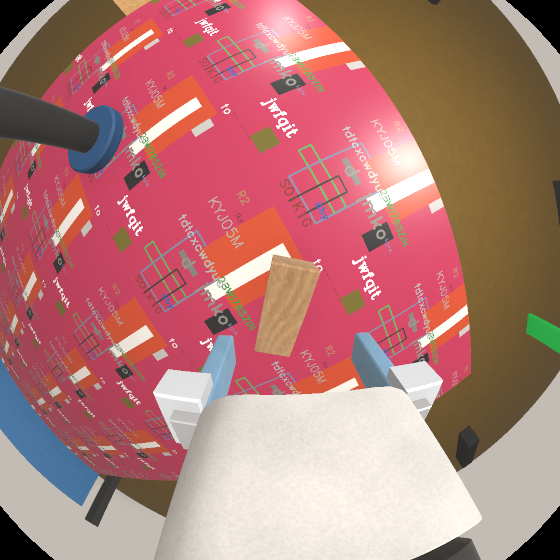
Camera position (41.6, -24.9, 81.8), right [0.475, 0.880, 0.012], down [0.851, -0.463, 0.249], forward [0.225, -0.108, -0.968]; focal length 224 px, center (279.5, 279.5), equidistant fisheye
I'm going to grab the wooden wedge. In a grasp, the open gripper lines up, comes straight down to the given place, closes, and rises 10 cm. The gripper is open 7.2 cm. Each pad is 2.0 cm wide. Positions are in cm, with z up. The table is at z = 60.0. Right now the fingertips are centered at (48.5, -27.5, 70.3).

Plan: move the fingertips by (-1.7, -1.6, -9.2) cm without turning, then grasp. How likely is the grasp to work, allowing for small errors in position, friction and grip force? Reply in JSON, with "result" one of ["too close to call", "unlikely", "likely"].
{"result": "unlikely"}

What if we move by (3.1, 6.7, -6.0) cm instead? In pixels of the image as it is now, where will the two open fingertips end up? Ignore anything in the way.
(333, 305) and (404, 302)

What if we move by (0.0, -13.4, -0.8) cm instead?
(121, 391) and (189, 404)
